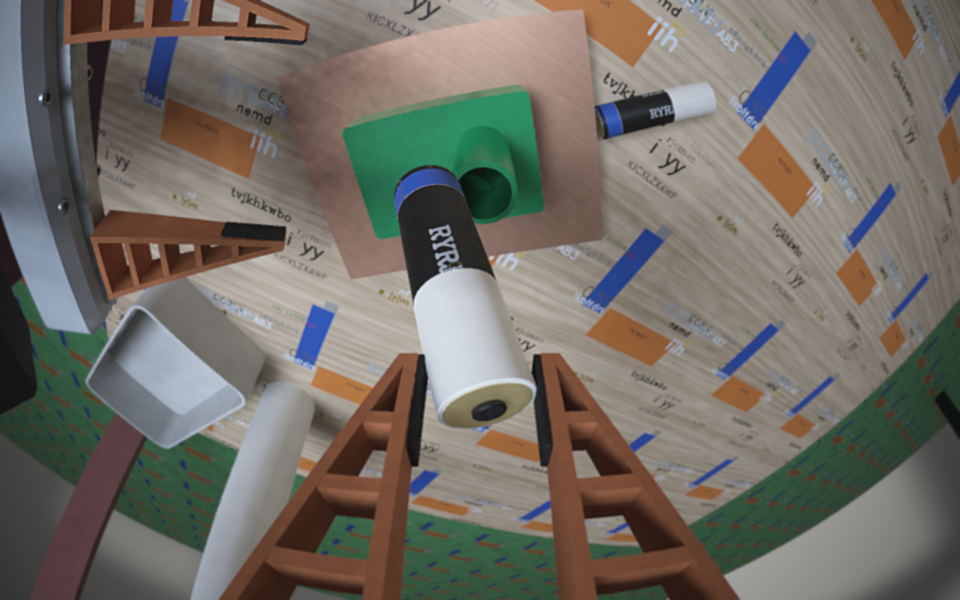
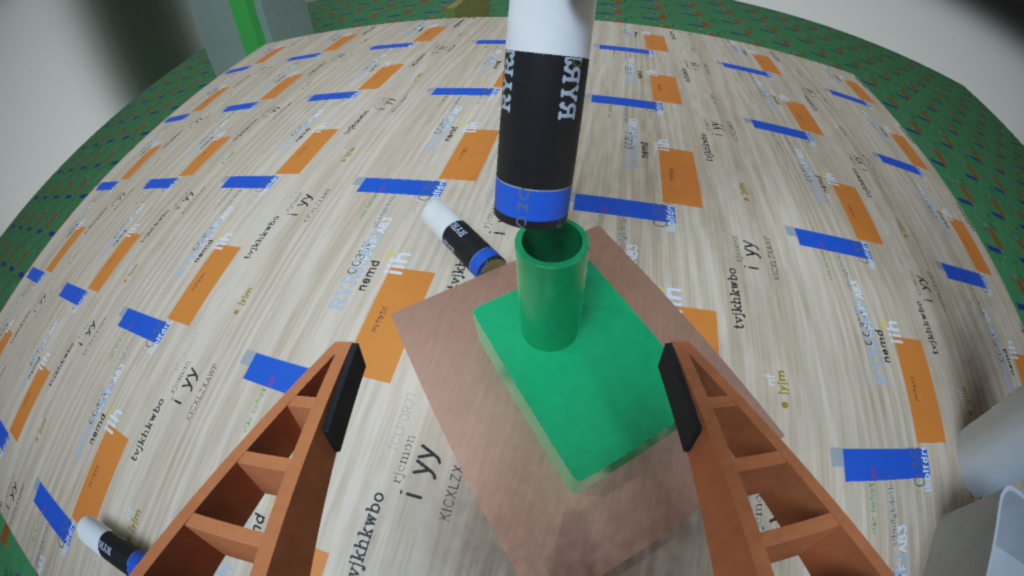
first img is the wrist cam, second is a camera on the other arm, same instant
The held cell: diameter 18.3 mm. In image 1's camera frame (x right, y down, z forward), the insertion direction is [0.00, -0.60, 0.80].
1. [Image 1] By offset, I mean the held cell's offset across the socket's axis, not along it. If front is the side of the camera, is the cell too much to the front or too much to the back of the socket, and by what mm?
Too much to the front, 10.1 mm.

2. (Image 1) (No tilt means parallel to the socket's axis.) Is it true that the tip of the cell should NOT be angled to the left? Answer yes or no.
yes

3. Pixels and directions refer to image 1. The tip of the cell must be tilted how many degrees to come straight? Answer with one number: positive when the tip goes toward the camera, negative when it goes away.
-11°

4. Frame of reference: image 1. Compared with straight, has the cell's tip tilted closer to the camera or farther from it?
Closer to the camera.
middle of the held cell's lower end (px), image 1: (427, 192)
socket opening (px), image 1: (483, 193)
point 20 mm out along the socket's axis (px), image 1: (483, 219)
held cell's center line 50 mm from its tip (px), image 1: (468, 339)
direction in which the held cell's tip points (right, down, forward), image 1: [-0.25, -0.74, 0.62]
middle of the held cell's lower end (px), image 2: (530, 214)
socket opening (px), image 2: (552, 240)
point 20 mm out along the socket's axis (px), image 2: (552, 191)
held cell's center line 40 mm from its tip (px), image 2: (547, 50)
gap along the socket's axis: 27.6 mm
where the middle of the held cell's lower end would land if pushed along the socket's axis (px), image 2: (532, 285)
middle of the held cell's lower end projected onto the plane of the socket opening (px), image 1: (436, 161)

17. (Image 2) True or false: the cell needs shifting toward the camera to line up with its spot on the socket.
False

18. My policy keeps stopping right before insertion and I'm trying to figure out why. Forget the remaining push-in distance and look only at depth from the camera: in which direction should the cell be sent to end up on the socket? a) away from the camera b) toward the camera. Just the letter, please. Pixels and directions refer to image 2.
a
